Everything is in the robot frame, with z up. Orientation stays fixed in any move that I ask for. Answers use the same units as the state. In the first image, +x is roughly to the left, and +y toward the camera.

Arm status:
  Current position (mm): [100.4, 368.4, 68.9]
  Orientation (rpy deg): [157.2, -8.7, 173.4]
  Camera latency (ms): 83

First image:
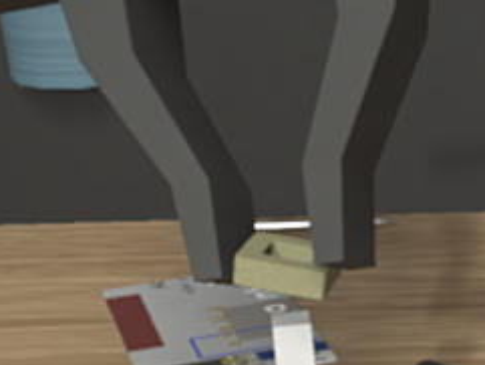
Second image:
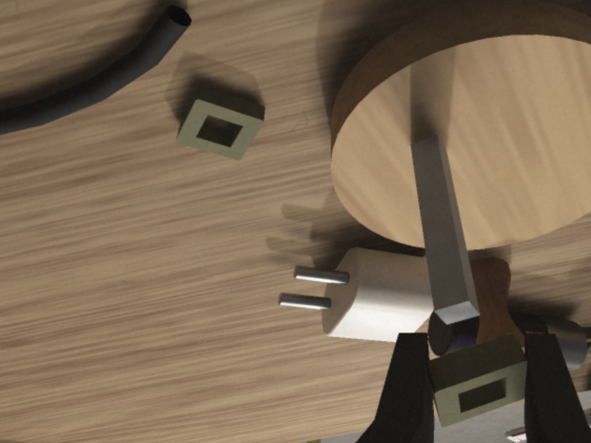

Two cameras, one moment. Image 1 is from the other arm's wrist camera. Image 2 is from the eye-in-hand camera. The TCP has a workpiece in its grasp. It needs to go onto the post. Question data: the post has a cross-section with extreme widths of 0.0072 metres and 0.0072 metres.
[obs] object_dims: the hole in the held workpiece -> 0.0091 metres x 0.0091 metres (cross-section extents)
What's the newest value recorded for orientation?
[157.2, -8.7, 173.4]

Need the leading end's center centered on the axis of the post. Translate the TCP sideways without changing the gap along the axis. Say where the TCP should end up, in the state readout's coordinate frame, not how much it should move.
[101.2, 365.2, 68.9]
